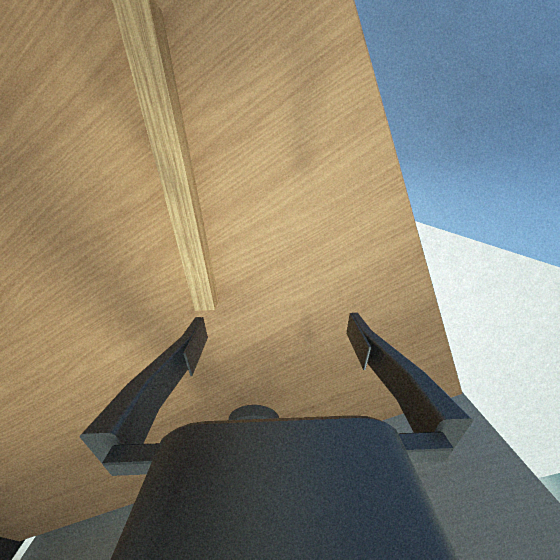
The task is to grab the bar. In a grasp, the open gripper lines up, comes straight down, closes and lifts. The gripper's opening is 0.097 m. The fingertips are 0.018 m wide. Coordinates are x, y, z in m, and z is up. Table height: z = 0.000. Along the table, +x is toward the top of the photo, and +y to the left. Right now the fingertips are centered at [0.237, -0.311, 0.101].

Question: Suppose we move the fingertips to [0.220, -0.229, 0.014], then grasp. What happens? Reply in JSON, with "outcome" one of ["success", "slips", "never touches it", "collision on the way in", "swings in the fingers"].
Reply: {"outcome": "success"}

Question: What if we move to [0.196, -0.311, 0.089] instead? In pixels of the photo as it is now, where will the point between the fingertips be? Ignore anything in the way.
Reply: [277, 354]

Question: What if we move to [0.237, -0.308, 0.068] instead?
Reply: [272, 299]
